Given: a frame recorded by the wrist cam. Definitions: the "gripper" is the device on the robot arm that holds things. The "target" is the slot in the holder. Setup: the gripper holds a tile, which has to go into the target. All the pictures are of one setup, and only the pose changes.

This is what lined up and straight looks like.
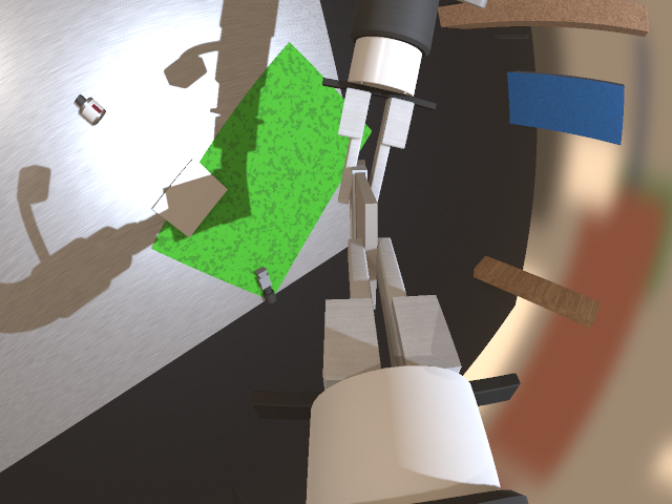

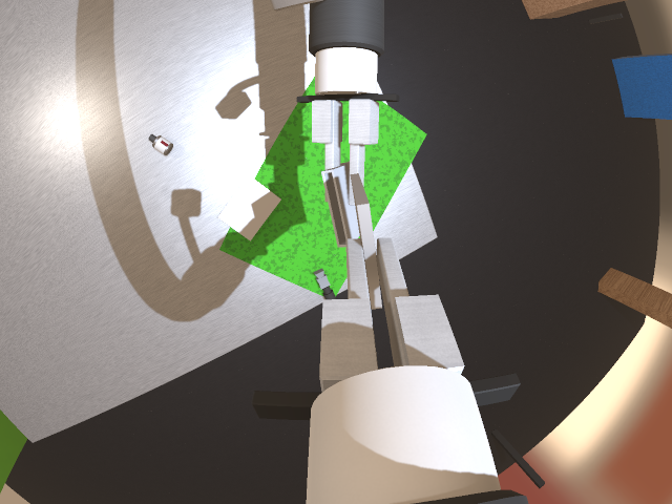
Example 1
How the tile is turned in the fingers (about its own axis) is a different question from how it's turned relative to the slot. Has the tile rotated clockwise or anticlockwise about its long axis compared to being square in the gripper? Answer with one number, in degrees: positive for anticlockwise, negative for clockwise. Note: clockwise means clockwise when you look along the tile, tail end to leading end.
7
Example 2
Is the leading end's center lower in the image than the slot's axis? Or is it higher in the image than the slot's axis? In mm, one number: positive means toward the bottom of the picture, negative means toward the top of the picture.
-4.5
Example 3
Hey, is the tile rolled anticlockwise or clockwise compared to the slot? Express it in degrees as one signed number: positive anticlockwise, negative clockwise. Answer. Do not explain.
-3
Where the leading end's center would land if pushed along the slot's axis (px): (366,208)
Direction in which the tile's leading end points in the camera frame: [0.01, -0.43, 0.90]
